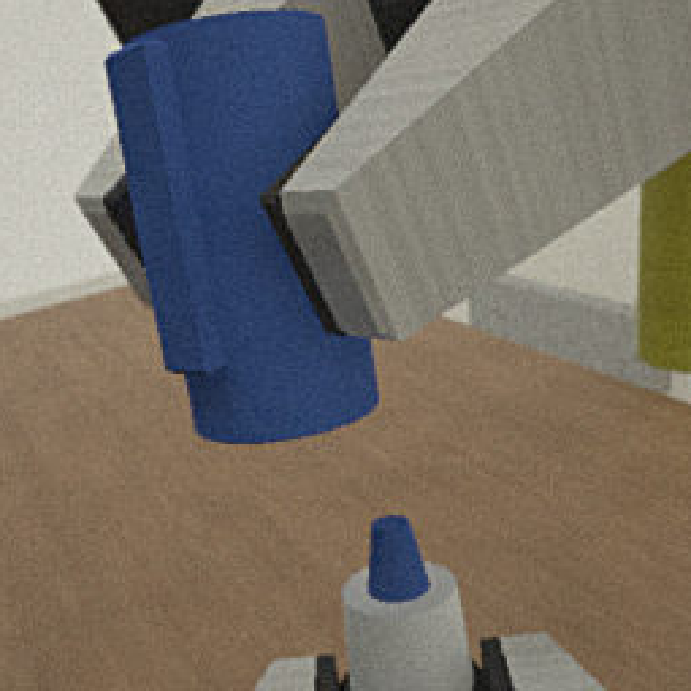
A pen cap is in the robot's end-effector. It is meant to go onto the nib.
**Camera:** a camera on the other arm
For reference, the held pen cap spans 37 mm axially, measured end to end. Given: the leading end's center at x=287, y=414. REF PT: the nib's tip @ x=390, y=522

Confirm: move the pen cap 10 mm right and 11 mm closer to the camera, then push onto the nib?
No. That move goes the wrong way. Move the pen cap 10 mm right and 11 mm farther from the camera. Then slide it straight on.
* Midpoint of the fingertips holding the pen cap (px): x=215, y=266
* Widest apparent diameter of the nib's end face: 38 px
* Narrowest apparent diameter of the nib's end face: 16 px
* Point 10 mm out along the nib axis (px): x=379, y=443
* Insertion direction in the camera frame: [0.15, 0.97, 0.21]
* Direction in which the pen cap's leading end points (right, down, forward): [0.16, 0.97, 0.21]
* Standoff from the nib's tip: 18 mm
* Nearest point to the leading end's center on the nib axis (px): x=370, y=378
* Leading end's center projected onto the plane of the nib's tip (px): x=312, y=575
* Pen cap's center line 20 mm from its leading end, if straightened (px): x=256, y=217
